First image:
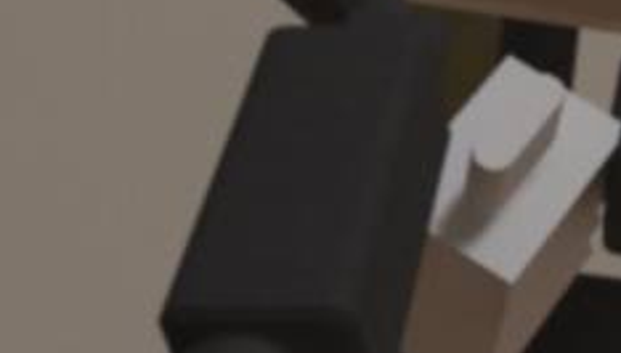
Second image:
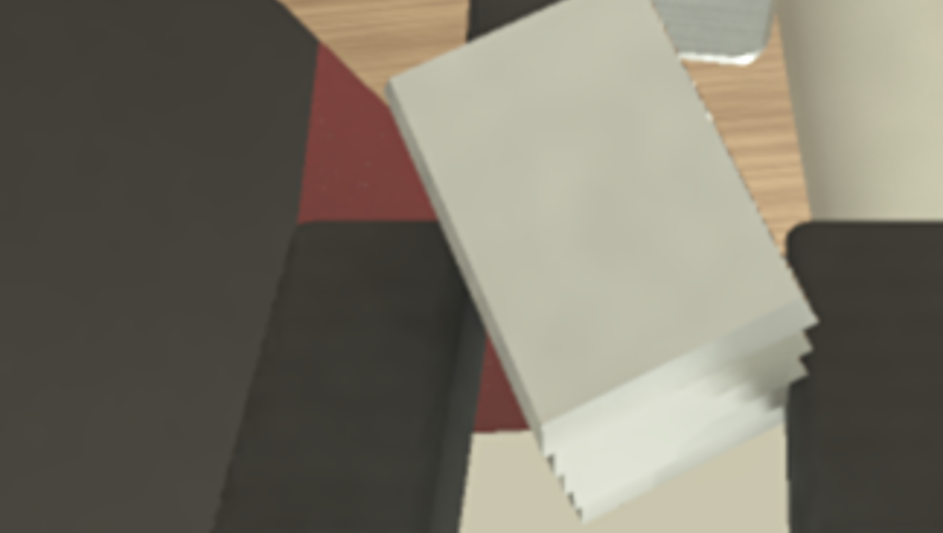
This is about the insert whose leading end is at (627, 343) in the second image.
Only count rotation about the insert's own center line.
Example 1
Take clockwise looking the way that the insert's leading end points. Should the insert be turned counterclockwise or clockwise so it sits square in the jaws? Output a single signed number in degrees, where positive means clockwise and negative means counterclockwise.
26
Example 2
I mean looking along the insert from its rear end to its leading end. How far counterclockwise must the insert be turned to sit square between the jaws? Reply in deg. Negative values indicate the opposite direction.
-26
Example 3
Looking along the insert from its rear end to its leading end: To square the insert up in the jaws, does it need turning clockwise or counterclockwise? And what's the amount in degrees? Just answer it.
Clockwise, 26 deg
